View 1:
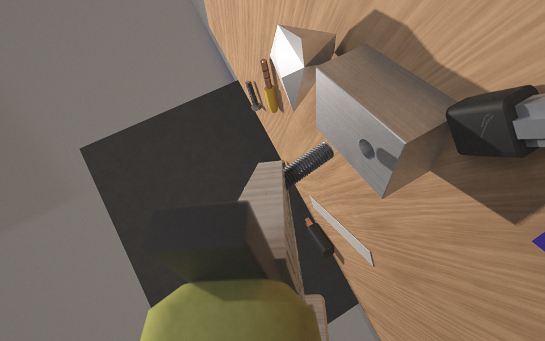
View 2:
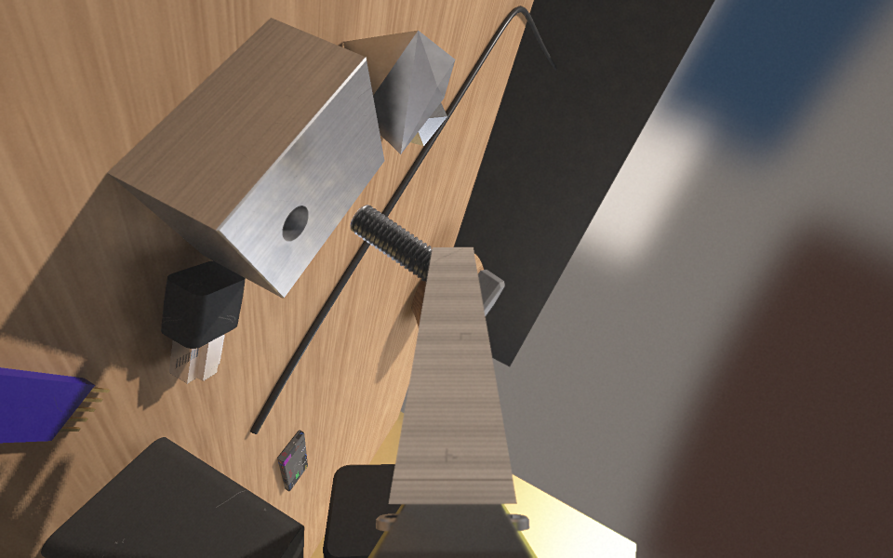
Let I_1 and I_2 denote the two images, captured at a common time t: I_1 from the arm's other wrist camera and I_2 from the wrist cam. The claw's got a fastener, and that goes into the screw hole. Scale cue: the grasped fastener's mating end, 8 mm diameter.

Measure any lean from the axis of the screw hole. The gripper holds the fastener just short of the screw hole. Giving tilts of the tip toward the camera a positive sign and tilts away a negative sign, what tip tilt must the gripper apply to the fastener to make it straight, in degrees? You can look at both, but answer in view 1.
+5°
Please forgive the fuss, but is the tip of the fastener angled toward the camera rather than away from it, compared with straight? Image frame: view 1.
No
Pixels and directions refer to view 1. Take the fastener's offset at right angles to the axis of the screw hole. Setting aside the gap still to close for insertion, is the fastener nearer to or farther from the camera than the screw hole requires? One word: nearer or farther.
farther
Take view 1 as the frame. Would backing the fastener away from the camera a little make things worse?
Yes
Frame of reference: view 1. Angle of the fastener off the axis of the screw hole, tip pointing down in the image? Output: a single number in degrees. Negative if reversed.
-7
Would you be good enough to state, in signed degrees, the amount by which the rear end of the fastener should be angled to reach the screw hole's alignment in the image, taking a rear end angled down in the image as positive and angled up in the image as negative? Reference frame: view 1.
-7°
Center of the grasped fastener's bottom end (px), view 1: [328, 149]
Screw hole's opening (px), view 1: [366, 149]
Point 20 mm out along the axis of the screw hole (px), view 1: [325, 172]
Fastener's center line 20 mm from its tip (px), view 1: [290, 175]
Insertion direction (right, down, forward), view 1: [0.87, -0.45, 0.18]
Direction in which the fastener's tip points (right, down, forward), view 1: [0.80, -0.53, 0.27]
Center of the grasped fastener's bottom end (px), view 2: [360, 217]
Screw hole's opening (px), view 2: [295, 223]
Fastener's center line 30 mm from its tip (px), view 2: [460, 286]
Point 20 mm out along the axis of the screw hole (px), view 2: [366, 259]
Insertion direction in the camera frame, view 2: [-0.89, -0.44, 0.16]
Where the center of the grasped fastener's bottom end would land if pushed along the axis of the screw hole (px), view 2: [316, 196]
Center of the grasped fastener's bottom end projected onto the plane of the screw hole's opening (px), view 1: [353, 136]
